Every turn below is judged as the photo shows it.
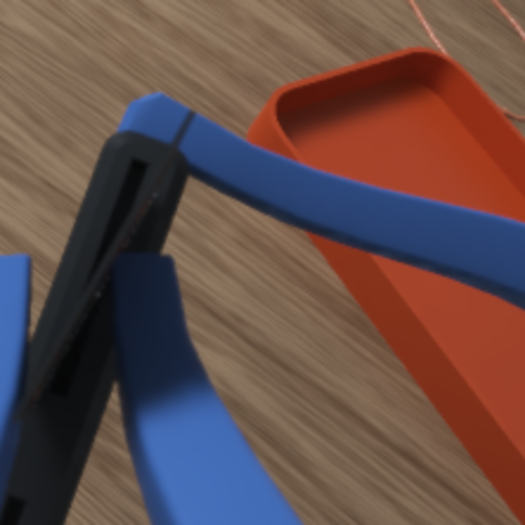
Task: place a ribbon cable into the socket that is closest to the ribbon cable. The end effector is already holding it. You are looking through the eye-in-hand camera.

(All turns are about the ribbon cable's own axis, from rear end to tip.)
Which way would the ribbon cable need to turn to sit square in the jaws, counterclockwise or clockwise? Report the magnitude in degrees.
counterclockwise, 31 degrees
